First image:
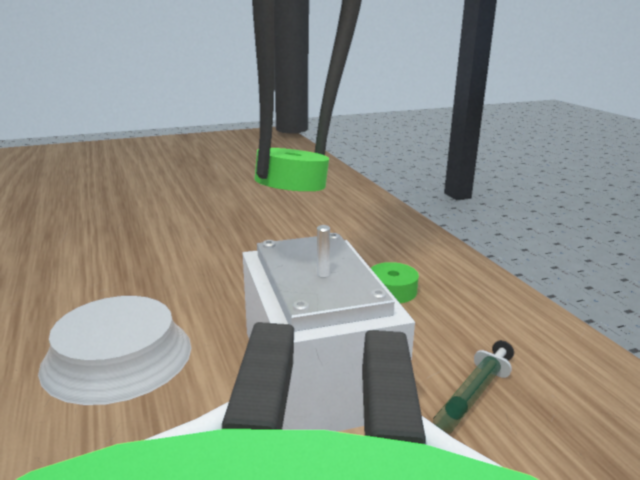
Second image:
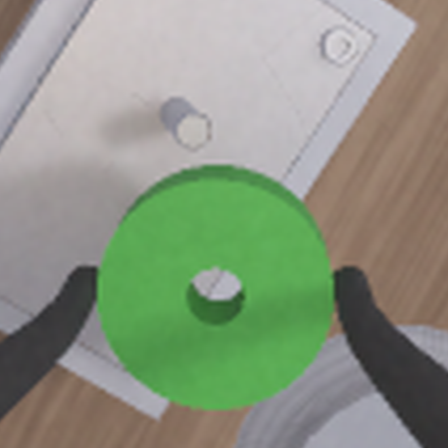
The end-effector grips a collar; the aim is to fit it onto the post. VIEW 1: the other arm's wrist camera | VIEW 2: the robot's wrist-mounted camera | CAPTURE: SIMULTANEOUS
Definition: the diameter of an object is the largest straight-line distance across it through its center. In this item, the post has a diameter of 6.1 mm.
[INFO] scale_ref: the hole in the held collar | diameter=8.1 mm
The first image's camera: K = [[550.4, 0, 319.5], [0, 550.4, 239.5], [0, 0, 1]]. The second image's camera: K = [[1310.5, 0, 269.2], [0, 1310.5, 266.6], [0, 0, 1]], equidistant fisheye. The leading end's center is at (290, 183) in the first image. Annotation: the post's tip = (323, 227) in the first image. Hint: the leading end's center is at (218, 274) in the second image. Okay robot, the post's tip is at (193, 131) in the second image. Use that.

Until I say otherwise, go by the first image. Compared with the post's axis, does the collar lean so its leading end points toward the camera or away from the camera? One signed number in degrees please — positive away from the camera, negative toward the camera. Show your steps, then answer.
Leading end at (290, 183)
10 mm back along its center line: (292, 162)
If it were straight, that would be at (289, 162)
The difference has a component of 0.8 px away from the camera
At about 0.62 px/mm, that's 0.8 / 0.62 = 1.3 mm
Its tail end leans asin(1.3 / 10) = 7° that way, so its leading end points toward the camera
Answer: -7
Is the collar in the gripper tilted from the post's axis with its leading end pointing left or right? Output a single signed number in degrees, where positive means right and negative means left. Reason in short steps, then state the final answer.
Leading end at (290, 183)
10 mm back along its center line: (292, 162)
If it were straight, that would be at (289, 162)
The difference has a component of 2.6 px right
At about 2.18 px/mm, that's 2.6 / 2.18 = 1.2 mm
Its tail end leans asin(1.2 / 10) = 7° that way, so its leading end points left
Answer: -7
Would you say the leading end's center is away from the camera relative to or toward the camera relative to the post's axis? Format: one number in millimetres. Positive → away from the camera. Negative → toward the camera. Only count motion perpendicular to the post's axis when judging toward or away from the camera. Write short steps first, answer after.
Leading end at (290, 183), post at (323, 227)
Gap along the axis ≈ 17.2 mm
Pushed straight on, it lands at (290, 217)
Its miss has a component of 9.4 px away from the camera
Scale that way ≈ 0.82 px/mm
Offset = 9.4 / 0.82 = 11.5 mm
Answer: 11.5
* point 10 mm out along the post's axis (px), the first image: (323, 206)
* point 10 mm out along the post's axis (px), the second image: (202, 139)
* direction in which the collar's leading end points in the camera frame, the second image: [-0.01, -0.23, 0.97]
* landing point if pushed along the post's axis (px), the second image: (202, 249)
